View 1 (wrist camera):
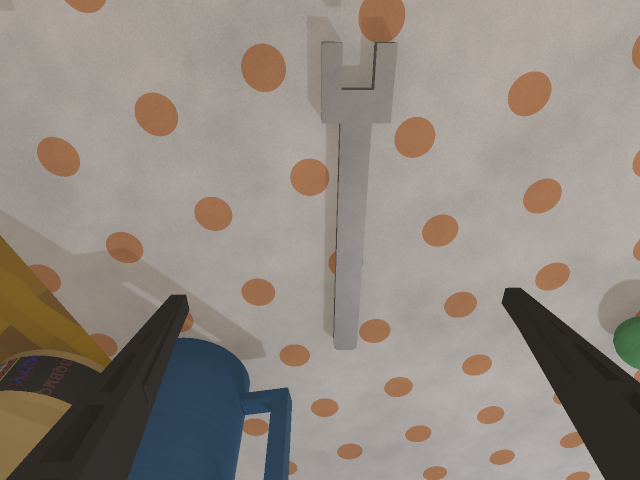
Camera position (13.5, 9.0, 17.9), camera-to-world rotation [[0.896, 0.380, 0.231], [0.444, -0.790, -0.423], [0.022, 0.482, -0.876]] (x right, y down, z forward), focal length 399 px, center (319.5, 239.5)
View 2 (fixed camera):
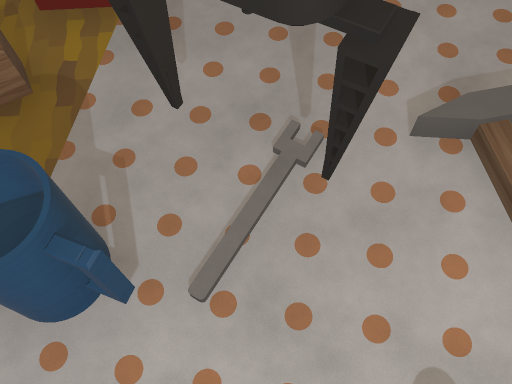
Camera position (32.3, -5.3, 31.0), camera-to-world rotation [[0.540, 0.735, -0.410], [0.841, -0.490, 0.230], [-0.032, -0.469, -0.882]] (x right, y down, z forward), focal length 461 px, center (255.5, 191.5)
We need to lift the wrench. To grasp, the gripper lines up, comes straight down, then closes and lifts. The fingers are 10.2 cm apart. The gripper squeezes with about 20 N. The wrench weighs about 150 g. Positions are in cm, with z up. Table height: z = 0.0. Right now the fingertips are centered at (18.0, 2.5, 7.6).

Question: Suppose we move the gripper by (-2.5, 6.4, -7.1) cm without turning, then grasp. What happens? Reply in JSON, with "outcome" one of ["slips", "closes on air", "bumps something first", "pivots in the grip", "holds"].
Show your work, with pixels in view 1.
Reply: Open fingertips: (224, 51) and (481, 47)
Their height above the table: 0.4 cm
Way in: clear.
The fingers overlap it by 0.3 cm from their tips.
Width at the pads: 2.8 cm
Once gripped, the pads press on it head-on.
Weight: about 150 g
Center of mass: (351, 209), 7.0 cm horizontally from the middle of where it's gripped
The pads can hold that.
Answer: {"outcome": "holds"}

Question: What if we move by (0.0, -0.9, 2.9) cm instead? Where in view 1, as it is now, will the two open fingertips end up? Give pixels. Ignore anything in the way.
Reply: (149, 391) and (527, 382)

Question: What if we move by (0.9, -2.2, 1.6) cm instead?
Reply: (181, 393) and (504, 385)

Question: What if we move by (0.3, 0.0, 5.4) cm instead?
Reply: (132, 470) and (624, 456)
